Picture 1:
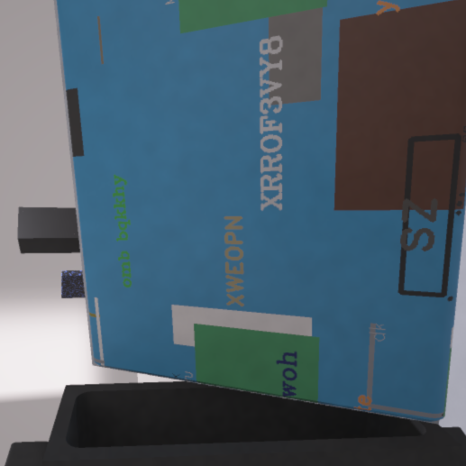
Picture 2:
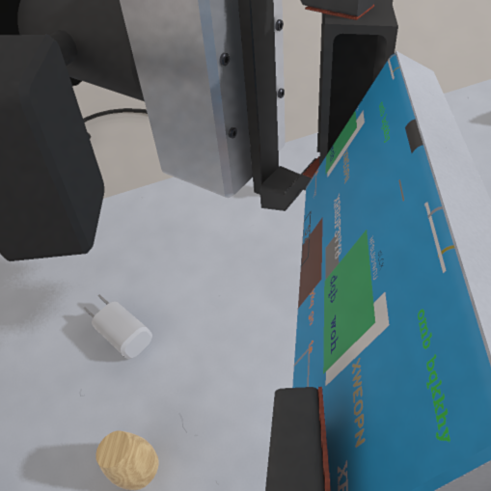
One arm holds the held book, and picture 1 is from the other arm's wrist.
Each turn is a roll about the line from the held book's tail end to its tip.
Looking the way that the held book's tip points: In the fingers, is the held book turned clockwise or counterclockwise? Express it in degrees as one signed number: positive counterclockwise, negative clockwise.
-26.2
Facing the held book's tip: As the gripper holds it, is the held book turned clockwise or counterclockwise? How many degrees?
26.2° counterclockwise
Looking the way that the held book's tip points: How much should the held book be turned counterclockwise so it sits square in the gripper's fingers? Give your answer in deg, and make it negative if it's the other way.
26.2
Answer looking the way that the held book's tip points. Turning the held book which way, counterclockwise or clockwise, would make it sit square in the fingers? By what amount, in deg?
26.2° counterclockwise
